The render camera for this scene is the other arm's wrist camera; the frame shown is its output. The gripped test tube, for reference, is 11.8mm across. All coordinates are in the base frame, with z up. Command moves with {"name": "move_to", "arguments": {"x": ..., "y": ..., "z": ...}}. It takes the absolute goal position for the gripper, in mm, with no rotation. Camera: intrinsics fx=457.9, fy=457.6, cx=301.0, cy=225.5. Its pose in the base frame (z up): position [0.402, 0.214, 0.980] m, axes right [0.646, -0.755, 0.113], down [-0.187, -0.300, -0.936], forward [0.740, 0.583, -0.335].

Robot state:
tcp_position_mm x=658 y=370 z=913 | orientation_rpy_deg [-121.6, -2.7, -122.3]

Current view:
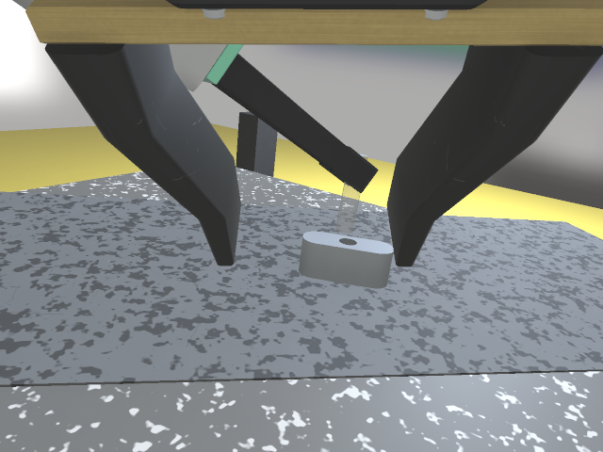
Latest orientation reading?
[-121.6, -2.7, -122.3]
